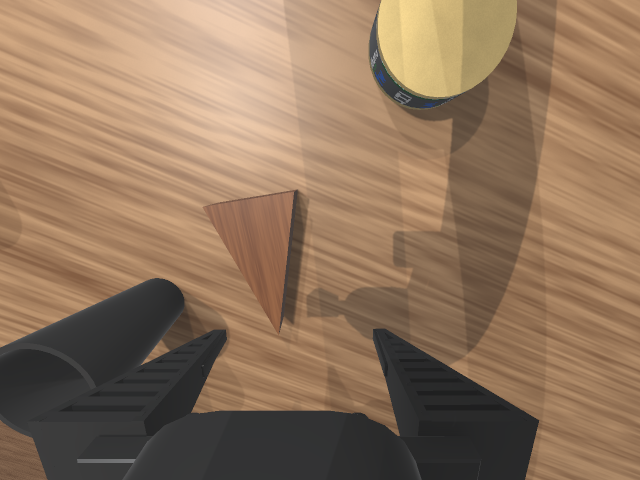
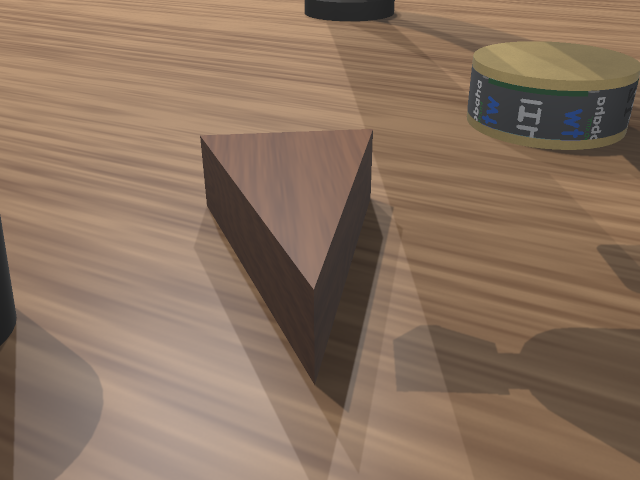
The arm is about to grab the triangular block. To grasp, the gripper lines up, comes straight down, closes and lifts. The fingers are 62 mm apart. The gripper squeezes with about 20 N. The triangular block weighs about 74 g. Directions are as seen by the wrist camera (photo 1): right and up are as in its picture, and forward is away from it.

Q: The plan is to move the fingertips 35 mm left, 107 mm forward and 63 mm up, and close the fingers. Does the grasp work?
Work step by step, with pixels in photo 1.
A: Open fingertips: [229, 212] and [304, 211]
Their height above the table: 9 mm
Way in: a finger hits the triangular block at [218, 219].
Answer: No.
